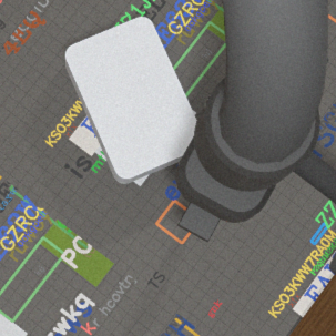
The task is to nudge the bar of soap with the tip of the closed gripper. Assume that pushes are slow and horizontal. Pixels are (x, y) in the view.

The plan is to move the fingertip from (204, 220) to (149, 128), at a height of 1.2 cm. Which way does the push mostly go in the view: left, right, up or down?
up

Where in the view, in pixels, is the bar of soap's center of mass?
(133, 100)

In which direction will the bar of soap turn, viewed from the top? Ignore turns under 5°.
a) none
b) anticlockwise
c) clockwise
a
